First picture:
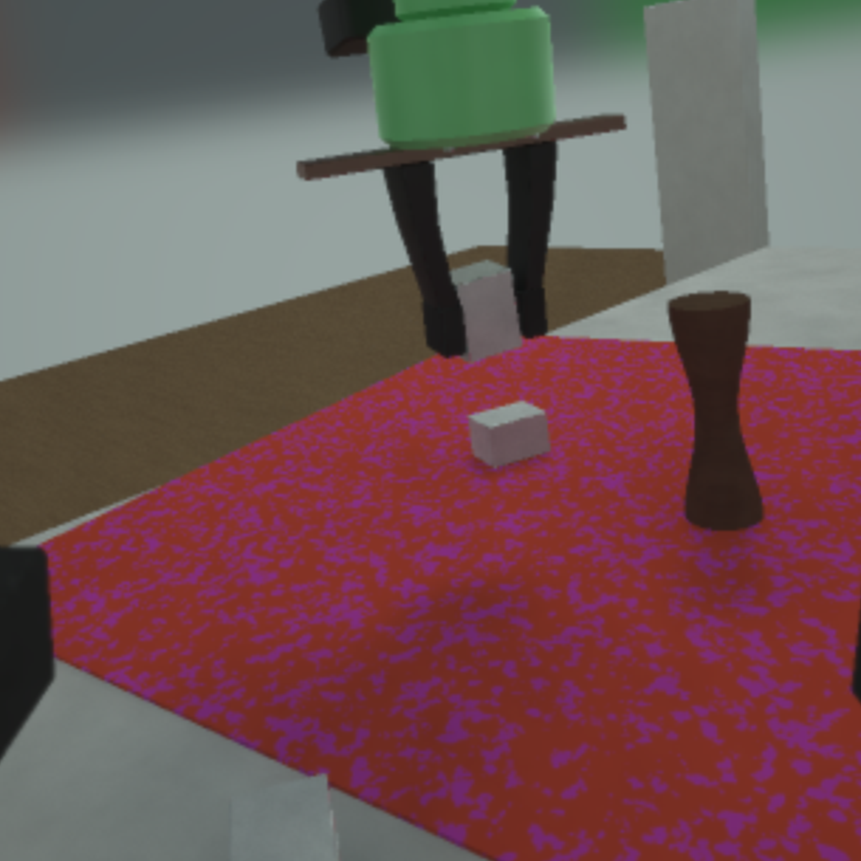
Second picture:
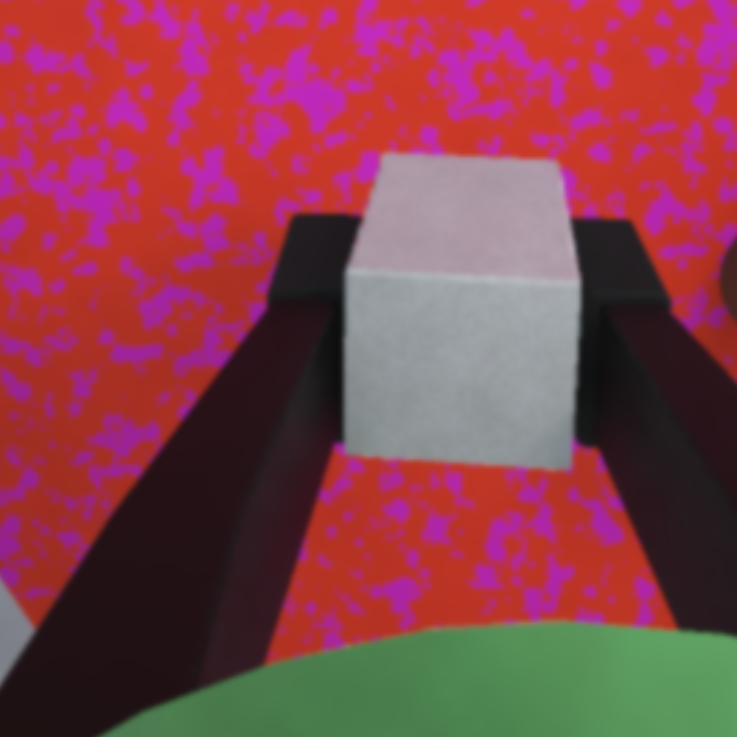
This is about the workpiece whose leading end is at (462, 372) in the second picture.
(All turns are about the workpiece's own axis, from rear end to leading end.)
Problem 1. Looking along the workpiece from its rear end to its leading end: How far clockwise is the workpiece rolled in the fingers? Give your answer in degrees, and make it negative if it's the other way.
4
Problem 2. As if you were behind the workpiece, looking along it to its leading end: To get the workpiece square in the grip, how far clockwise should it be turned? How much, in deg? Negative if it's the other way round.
-4
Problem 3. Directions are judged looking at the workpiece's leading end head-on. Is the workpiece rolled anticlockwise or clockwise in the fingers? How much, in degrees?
anticlockwise, 4°
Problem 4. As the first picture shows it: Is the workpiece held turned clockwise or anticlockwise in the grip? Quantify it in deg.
anticlockwise, 4°
